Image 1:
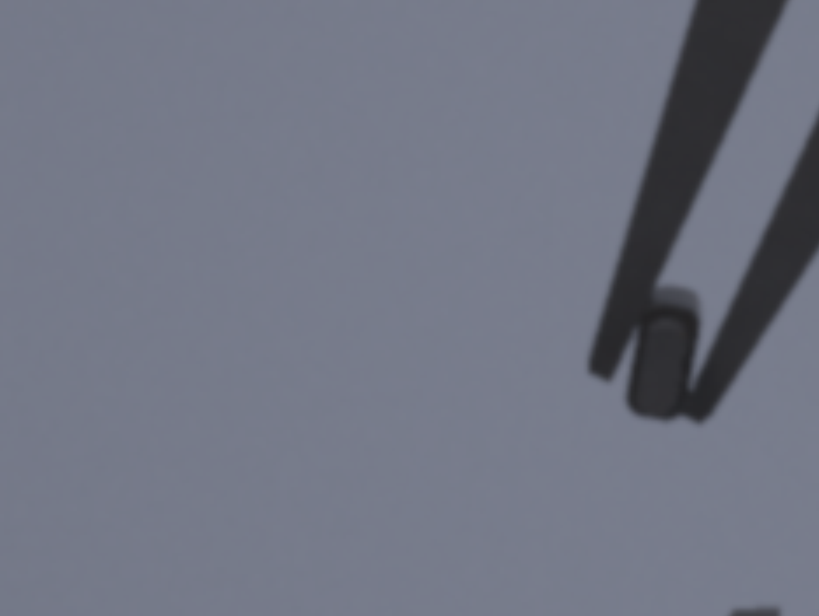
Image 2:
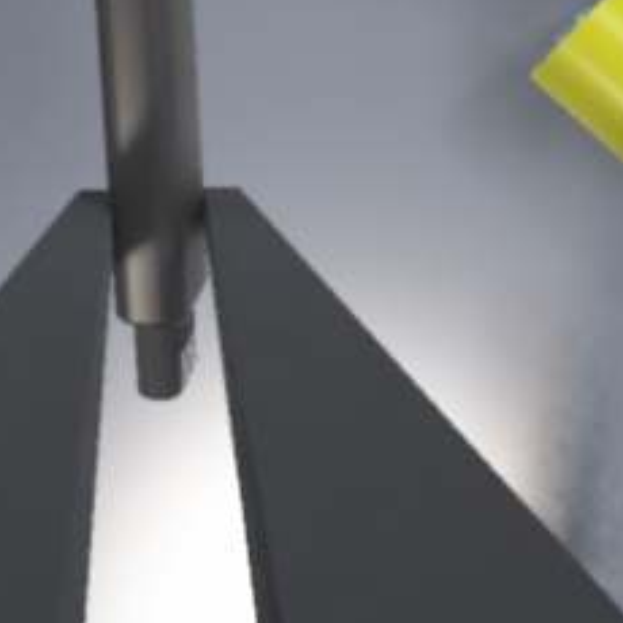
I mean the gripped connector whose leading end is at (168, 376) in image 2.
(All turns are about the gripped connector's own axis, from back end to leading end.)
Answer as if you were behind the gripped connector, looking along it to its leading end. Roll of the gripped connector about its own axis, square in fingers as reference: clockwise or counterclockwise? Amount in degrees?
Clockwise, 14°
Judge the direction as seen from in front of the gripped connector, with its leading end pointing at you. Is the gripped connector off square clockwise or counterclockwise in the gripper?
Counterclockwise
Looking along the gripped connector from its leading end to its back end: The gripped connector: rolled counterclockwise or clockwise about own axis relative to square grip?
Counterclockwise
